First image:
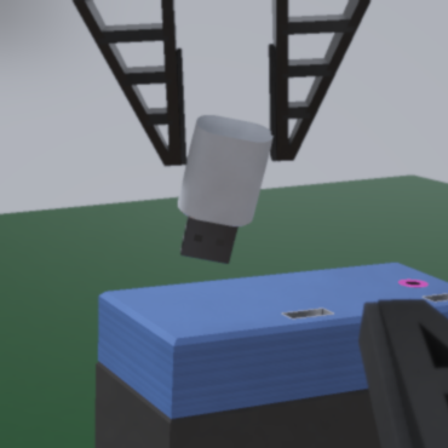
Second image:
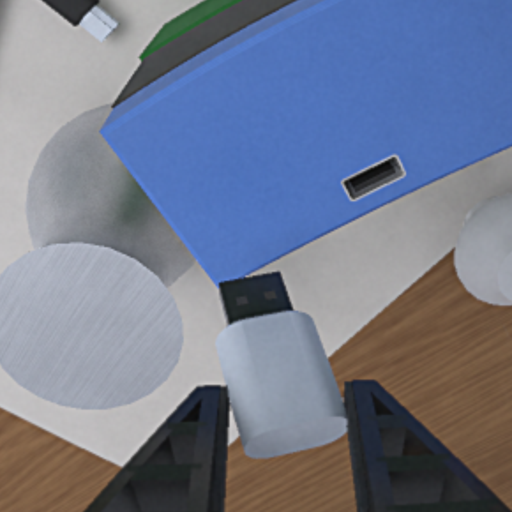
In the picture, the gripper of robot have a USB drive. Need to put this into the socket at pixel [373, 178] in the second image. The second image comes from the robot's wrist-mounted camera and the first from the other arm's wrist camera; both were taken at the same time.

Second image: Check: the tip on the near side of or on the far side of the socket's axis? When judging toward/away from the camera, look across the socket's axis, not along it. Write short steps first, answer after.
The second image: tip at [249, 283], socket at [373, 178]
The first image: tip at [204, 255], socket at [307, 313]
Let g be the gap along the axis, d the offset away from the second image's camera, and s the offset to the right in the second image
s ≈ -30.0 mm
In the second image it looks 4.8 mm out along the axis: 0.43 g + 0.87 d + 0.25 s = 4.8
In the first image it looks 12.3 mm out along the axis: 0.96 g - 0.26 d + 0.11 s = 12.3
Solving: g = 17.7 mm, d = 5.4 mm
Final answer: Far side

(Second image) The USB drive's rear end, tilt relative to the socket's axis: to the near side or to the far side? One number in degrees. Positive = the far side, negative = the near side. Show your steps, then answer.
If it were straight, the USB drive would be seen about 31° from end-on
It's seen about 49° from end-on
Its rear end leans 49 - 31 = 18° to the far side, so its tip points to the near side
Final answer: 18

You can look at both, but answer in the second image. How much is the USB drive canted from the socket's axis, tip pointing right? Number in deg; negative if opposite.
-4

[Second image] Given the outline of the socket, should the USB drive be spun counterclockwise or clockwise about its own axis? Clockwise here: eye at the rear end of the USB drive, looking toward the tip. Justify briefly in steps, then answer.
Across its tip, its midline runs from [218, 289] to [279, 277]
Matched to the socket, that would run from [222, 297] to [276, 268]
So it's rolled about 27° clockwise
Final answer: Counterclockwise

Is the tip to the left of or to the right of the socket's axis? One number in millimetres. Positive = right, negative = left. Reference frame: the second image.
-30.0

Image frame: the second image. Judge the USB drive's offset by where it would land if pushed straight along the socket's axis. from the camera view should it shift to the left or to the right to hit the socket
to the right

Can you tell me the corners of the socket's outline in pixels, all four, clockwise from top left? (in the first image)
[282, 313], [322, 308], [333, 313], [292, 318]

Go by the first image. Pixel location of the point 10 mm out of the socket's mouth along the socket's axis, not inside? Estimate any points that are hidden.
[310, 276]

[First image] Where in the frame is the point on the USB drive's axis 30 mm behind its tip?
[231, 144]

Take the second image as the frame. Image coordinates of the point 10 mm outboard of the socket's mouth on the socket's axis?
[385, 196]

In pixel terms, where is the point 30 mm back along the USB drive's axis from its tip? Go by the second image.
[290, 417]

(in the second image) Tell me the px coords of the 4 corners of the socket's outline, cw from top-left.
[342, 181], [395, 155], [404, 174], [352, 200]

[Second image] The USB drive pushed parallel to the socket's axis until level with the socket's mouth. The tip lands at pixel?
[245, 241]

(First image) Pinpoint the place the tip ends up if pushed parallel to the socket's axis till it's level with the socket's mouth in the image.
[201, 325]

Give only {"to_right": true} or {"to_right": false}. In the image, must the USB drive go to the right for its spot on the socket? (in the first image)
{"to_right": true}

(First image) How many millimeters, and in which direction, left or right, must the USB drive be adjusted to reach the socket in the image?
26.5 mm, right
